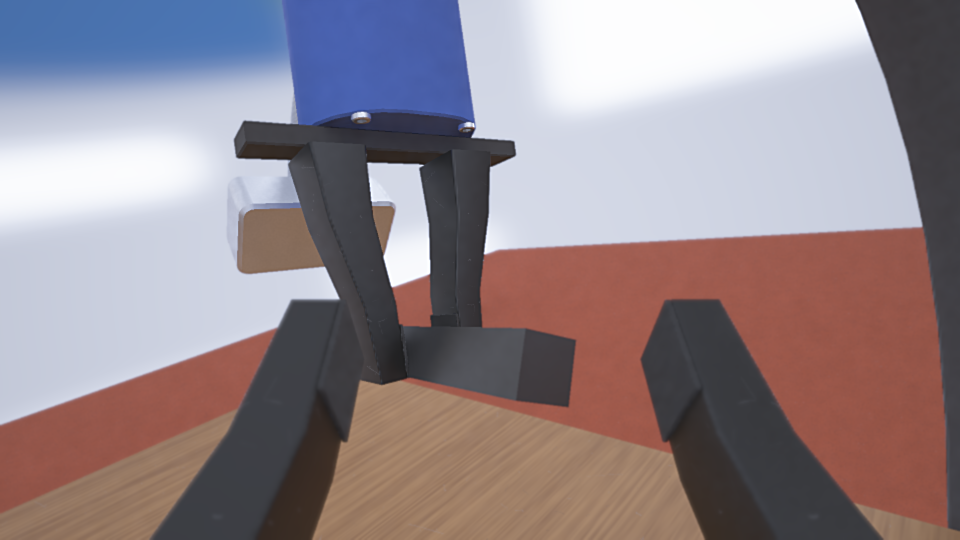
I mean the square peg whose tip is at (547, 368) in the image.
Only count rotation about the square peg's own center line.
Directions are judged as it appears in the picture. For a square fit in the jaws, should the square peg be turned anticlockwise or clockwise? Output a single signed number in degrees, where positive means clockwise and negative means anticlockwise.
-20
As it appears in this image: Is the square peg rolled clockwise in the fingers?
Yes
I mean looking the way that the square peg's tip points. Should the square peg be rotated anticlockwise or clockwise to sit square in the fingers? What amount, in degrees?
Clockwise, 20°
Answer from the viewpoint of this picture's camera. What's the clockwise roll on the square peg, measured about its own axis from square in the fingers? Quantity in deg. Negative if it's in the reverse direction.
20
